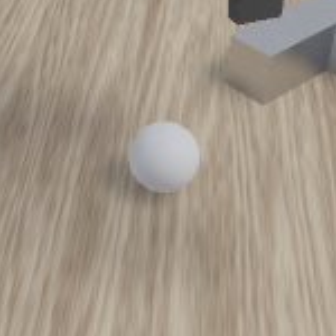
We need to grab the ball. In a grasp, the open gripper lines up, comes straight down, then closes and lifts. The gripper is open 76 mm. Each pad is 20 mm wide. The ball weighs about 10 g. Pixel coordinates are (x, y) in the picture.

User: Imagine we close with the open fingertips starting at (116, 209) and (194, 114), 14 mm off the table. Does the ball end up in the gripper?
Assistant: Yes
